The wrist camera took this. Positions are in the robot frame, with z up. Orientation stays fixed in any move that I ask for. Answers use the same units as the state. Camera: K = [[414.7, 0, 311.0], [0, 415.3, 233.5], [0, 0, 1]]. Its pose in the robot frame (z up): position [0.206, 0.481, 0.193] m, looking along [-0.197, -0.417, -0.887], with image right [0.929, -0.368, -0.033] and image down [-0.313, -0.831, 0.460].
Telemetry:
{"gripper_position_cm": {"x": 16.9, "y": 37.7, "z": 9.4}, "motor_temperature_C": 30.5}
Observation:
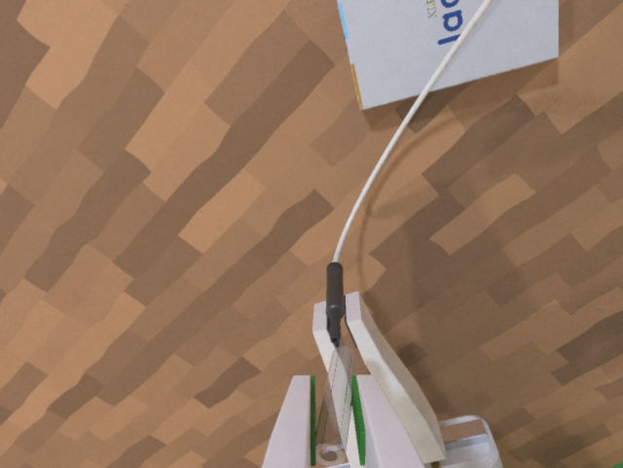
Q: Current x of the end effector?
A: 16.9

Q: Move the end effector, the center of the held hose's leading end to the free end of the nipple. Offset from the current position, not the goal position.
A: {"x": -0.3, "y": 0.1, "z": -0.9}
